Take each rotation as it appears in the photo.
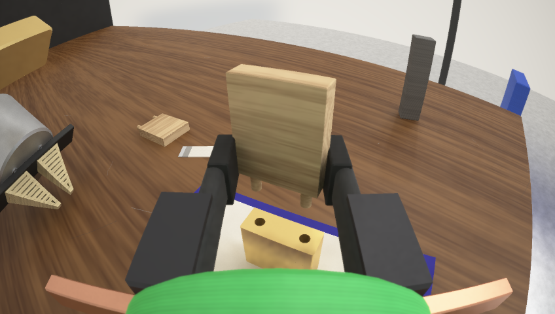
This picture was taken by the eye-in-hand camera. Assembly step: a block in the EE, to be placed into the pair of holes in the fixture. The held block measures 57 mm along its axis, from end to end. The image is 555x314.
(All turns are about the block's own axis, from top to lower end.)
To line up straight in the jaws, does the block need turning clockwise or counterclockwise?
Counterclockwise
